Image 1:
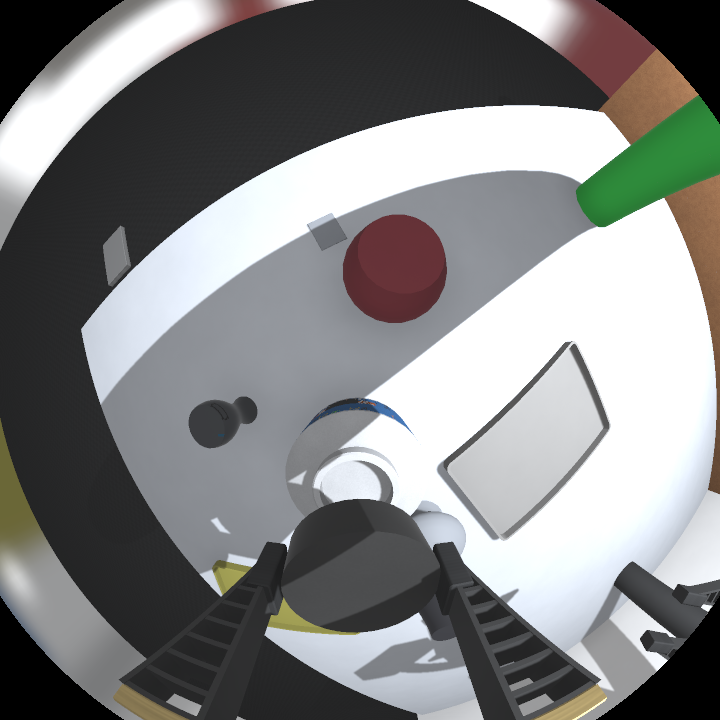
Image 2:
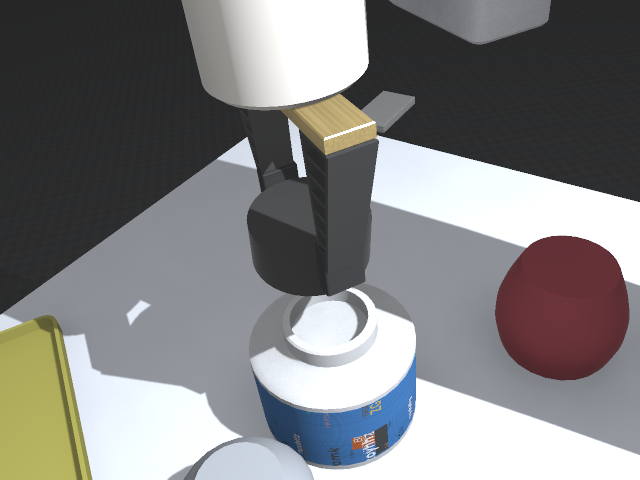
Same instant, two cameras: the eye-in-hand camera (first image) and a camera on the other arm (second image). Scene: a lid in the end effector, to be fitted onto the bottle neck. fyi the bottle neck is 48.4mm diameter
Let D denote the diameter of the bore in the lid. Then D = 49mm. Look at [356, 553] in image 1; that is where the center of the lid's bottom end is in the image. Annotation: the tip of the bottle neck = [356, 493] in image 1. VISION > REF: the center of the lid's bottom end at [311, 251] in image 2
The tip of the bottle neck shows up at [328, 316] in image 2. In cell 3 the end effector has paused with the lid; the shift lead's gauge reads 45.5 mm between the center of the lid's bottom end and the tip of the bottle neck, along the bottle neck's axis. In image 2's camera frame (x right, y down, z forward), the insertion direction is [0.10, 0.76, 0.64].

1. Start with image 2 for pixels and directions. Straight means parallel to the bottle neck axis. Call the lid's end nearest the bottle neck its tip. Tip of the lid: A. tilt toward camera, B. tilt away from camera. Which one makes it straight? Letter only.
A

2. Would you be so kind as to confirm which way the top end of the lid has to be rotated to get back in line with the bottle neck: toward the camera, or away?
Away

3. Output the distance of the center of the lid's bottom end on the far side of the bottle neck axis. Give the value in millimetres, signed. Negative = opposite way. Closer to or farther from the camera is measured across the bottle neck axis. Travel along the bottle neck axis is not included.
-2.3

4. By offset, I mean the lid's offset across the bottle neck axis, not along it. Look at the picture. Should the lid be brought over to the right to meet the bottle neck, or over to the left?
right

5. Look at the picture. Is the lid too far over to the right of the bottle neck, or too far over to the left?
left

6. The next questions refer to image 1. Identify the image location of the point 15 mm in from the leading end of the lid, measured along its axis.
[360, 578]

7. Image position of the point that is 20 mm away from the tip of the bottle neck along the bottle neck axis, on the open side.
[355, 512]

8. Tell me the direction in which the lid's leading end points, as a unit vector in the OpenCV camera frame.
[-0.10, 0.04, 0.99]

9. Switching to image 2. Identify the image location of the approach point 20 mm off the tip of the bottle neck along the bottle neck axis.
[324, 287]

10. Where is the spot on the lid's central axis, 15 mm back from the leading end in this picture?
[309, 227]

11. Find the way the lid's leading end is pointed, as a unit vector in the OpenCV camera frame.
[0.02, 0.72, 0.69]

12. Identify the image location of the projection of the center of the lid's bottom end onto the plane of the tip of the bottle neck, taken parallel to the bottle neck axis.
[321, 320]

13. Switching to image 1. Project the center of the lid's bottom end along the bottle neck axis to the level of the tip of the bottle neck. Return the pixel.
[357, 500]
